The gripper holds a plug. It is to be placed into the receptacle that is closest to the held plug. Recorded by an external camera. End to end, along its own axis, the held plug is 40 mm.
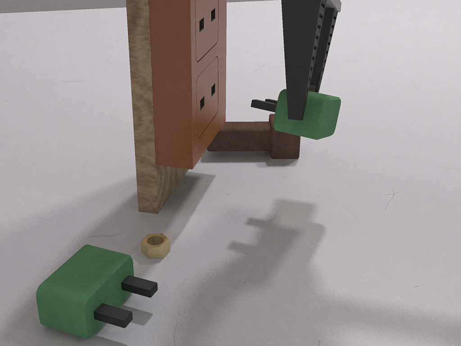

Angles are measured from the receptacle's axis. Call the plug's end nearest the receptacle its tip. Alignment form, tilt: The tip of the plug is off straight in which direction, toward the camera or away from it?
The tip is off straight by 8° away from the camera.

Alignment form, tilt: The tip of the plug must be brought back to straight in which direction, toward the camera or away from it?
The tip must be brought back 8° toward the camera.

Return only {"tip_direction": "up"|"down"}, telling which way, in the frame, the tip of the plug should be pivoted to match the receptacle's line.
{"tip_direction": "down"}

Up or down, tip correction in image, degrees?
Down 7°

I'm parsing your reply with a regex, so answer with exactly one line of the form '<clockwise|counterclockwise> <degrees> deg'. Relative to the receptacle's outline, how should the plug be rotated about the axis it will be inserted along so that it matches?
counterclockwise 18 deg

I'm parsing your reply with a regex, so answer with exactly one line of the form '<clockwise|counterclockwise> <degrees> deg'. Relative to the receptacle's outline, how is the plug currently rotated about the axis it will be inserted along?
clockwise 18 deg
